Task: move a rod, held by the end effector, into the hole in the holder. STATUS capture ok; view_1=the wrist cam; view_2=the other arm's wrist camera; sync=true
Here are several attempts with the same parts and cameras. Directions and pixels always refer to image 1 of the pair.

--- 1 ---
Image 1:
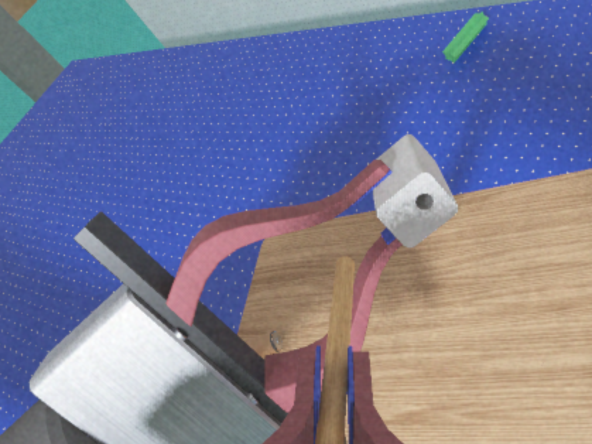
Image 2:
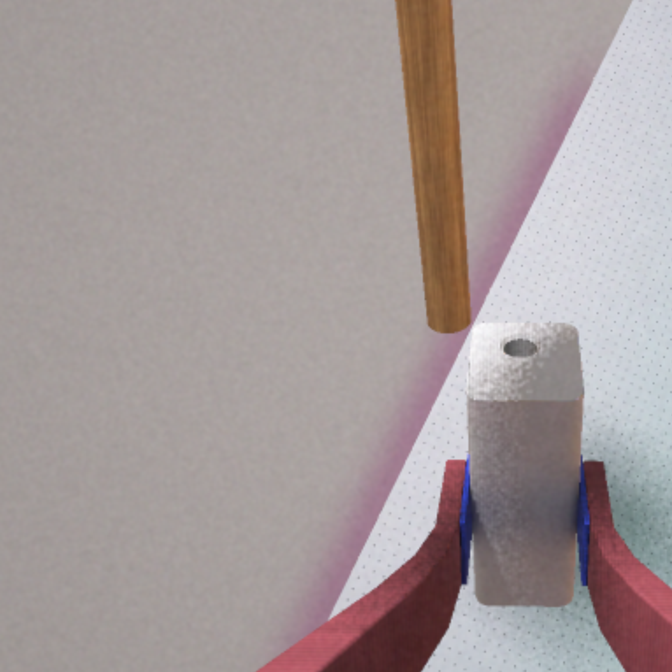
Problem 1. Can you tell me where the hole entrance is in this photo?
[424, 202]

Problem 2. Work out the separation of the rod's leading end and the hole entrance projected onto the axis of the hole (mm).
21

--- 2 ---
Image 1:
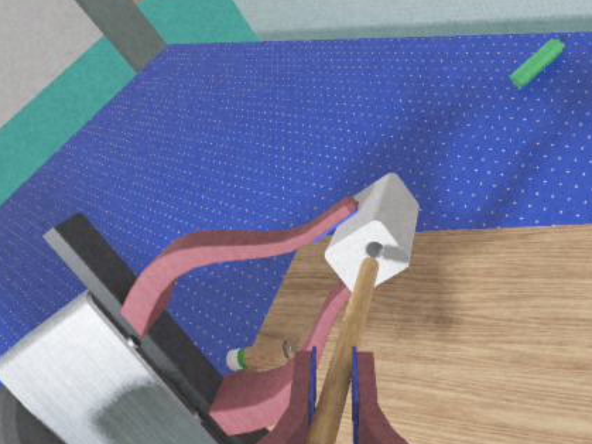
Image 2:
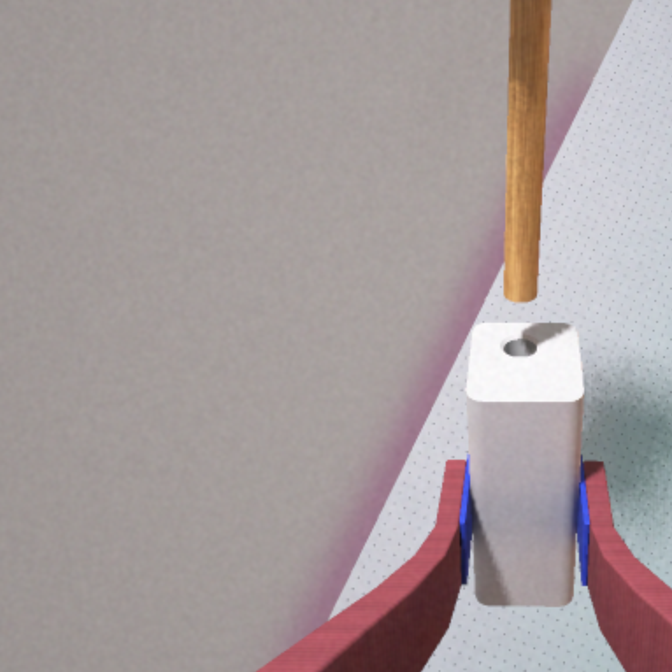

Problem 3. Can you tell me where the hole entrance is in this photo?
[374, 250]

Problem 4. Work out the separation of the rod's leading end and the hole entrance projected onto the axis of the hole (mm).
9

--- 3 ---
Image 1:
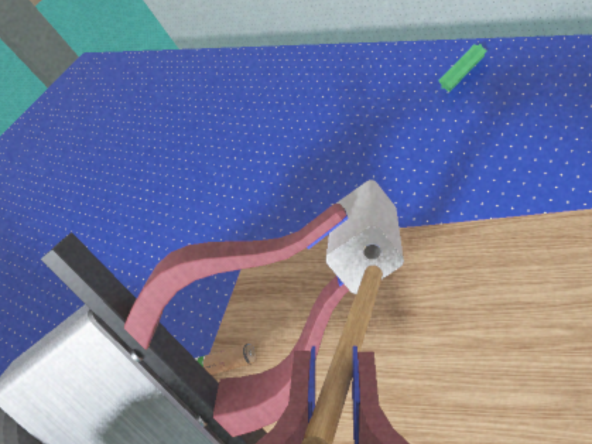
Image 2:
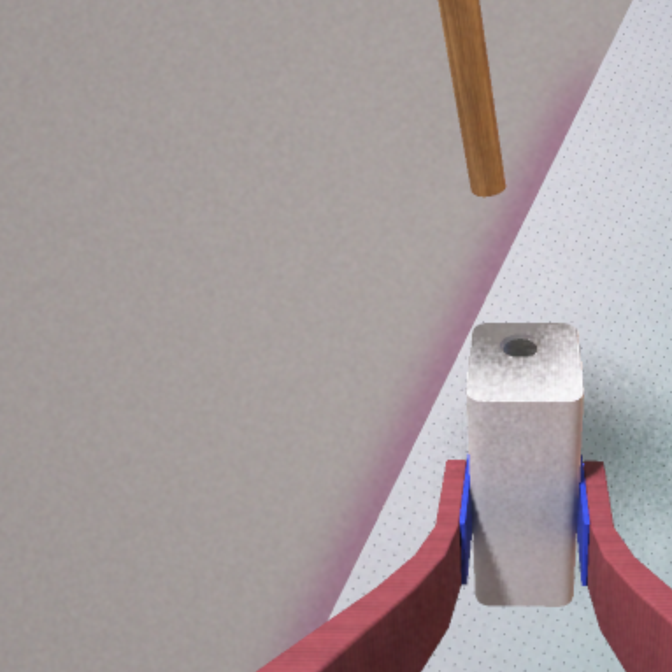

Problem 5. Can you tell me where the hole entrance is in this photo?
[372, 252]

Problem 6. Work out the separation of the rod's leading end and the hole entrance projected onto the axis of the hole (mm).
25

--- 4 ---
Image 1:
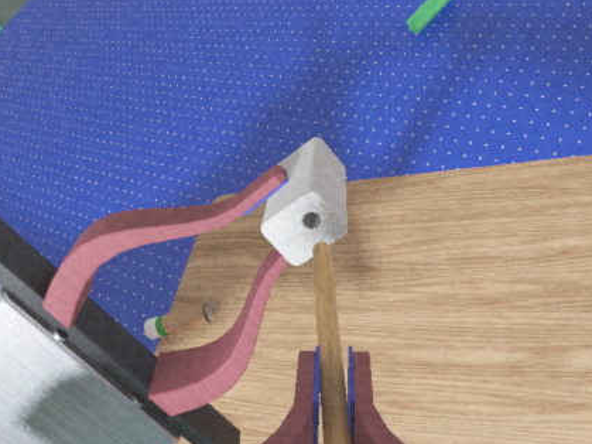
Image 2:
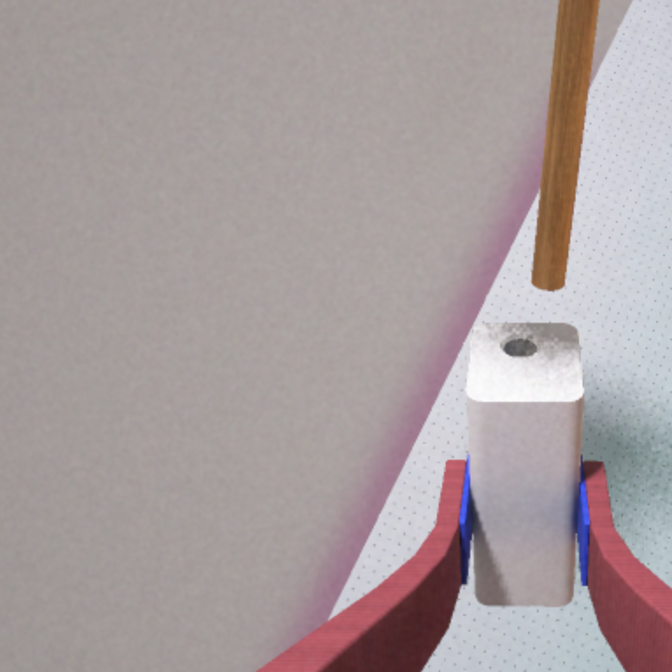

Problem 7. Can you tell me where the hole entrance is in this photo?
[311, 221]

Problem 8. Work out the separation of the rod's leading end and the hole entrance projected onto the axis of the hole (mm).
11

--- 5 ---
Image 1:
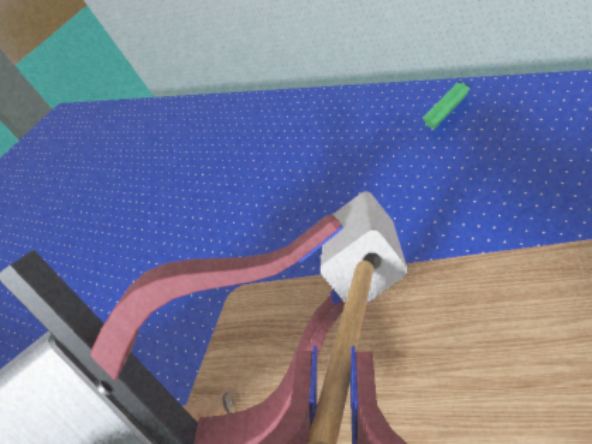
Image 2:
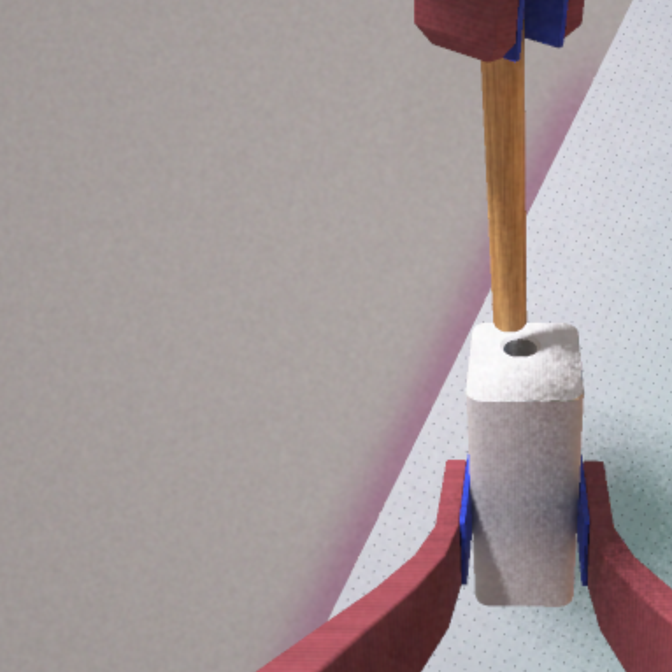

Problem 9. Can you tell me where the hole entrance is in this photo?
[372, 261]

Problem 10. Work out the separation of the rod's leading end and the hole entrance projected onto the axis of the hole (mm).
6
